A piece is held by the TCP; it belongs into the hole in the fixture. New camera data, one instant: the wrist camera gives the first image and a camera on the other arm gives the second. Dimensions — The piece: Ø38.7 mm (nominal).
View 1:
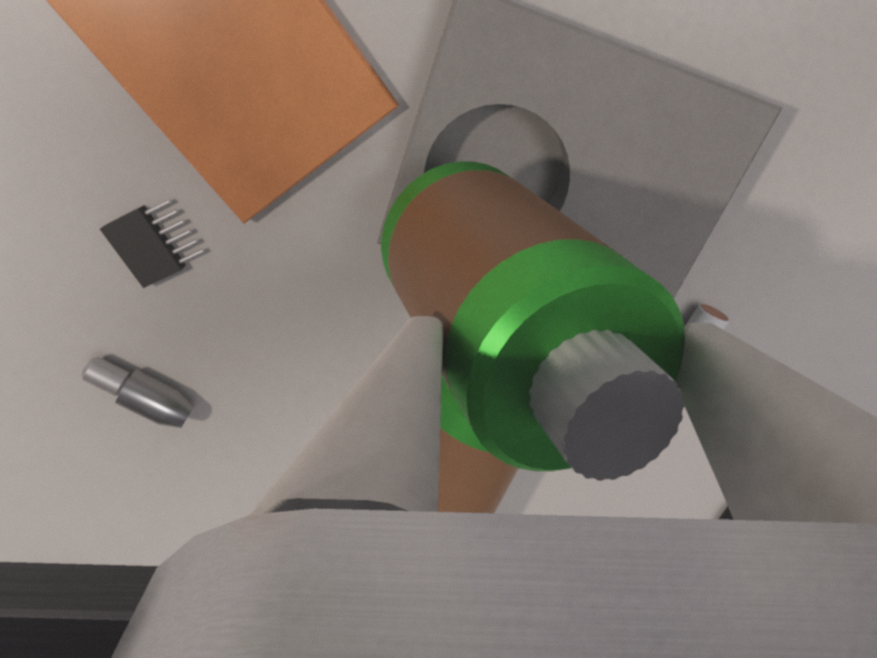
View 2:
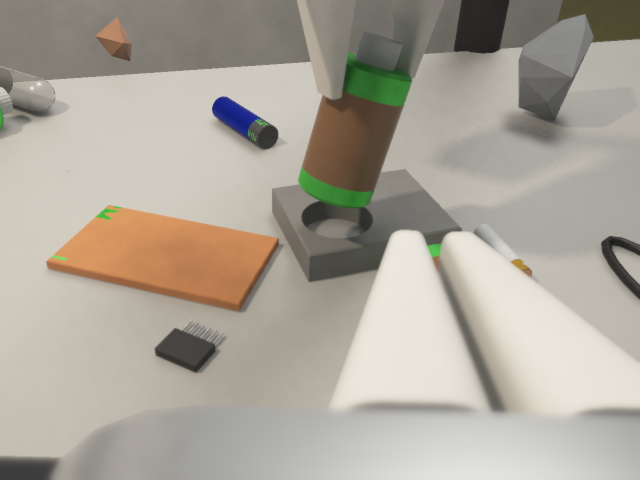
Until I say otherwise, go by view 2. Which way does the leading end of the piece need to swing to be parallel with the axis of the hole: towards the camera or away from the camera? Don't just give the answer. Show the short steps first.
If it were straight, the piece would be seen about 59° from end-on
It's seen about 71° from end-on
Its tail end leans 71 - 59 = 12° away from the camera, so its leading end points towards the camera
Answer: away

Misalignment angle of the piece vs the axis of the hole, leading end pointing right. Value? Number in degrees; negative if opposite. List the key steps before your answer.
Leading end at [333, 193]
50 mm back along its center line: [363, 99]
If it were straight, that would be at [338, 100]
The difference has a component of 25.2 px right
At about 2.12 px/mm, that's 25.2 / 2.12 = 11.9 mm
Its tail end leans asin(11.9 / 50) = 14° that way, so its leading end points left
Answer: -14

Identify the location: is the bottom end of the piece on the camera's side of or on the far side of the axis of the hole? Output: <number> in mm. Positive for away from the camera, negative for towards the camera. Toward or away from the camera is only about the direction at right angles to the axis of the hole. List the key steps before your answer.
View 2: leading end at [333, 193], hole at [337, 217]
View 1: leading end at [456, 238], hole at [496, 180]
Let g be the gap along the axis, d the offset away from view 2's camera, and s the offset to the right in view 2
s ≈ -2.8 mm
In view 2 it looks 12.3 mm out along the axis: 0.84 g + 0.54 d = 12.3
In view 1 it looks -12.5 mm across the axis (right is positive): 0.83 d + 0.56 s = -12.5
Solving: g = 23.1 mm, d = -13.2 mm
Answer: -13.2

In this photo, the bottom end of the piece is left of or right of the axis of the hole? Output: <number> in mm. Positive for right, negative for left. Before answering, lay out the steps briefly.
Leading end at [333, 193], hole at [337, 217]
Gap along the axis ≈ 23.2 mm
Pushed straight in, it lands at [331, 230]
Its miss has a component of 5.1 px left
Scale that way ≈ 1.84 px/mm
Offset = 5.1 / 1.84 = 2.8 mm
Answer: -2.8

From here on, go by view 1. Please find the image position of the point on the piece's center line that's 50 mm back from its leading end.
[540, 333]

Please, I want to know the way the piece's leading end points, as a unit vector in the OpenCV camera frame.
[-0.28, -0.46, 0.84]

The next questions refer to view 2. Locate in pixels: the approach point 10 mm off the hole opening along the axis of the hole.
[338, 202]

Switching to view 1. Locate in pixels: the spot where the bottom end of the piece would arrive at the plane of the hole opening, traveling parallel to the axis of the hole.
[456, 209]
